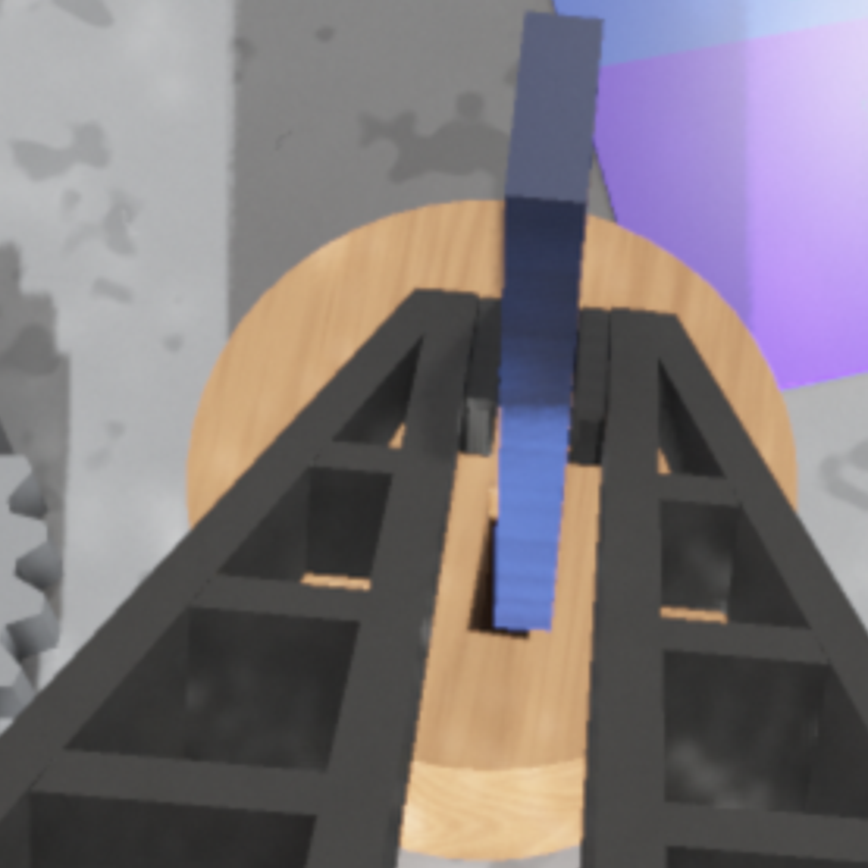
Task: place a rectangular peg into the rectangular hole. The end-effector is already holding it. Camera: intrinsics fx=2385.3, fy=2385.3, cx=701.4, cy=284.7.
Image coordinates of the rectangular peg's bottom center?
[530, 559]
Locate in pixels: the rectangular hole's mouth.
[509, 564]
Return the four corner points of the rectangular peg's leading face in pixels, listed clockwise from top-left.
[509, 489], [563, 494], [551, 631], [495, 626]
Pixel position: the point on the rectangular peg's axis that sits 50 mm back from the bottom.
[544, 296]
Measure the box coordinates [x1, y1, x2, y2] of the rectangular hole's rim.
[466, 491, 550, 638]
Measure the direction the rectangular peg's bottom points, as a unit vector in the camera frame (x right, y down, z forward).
[-0.08, 0.45, 0.89]
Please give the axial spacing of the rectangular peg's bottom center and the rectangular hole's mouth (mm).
12.0 mm
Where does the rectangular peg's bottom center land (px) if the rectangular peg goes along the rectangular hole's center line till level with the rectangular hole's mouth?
[525, 603]
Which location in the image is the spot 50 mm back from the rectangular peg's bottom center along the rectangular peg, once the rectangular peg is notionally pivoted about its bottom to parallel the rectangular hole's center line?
[554, 311]
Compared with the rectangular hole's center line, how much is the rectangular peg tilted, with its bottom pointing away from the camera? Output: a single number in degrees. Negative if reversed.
-1
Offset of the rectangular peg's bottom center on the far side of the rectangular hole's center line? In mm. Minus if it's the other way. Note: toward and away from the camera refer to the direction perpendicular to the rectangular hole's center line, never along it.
-3.6
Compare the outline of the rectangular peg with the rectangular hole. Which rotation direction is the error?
Counterclockwise
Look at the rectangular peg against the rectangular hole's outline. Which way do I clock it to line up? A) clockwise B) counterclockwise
A
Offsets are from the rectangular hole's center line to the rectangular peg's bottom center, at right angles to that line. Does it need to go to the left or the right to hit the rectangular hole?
left
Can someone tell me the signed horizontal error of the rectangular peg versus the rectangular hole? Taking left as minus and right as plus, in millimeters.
+1.8 mm
